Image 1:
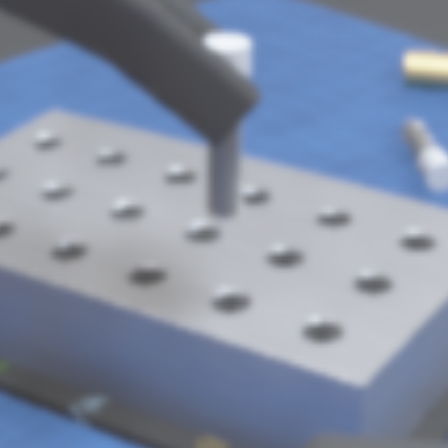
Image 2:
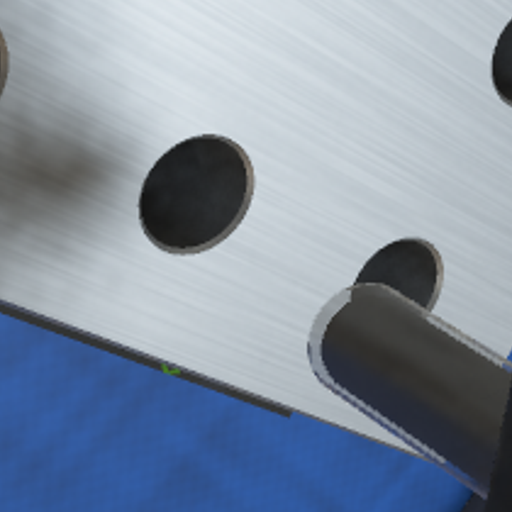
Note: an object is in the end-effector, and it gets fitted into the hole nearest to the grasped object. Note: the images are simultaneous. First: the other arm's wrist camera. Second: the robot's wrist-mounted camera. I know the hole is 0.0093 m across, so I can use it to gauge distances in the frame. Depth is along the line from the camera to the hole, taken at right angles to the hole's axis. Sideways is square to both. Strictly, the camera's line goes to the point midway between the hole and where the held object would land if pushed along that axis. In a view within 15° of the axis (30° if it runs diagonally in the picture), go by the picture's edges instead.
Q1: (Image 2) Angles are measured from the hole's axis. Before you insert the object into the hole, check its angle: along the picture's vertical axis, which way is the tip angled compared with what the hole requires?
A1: Down

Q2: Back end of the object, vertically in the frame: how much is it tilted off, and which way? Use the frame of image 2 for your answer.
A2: 2°, up

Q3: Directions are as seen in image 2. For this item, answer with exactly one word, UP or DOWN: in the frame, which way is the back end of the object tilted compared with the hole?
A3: UP

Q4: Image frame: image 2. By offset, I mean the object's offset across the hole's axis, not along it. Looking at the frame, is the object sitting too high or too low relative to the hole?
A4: Too low

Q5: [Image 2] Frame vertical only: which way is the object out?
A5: Toward the bottom

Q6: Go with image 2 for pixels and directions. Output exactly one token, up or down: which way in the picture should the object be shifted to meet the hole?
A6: up
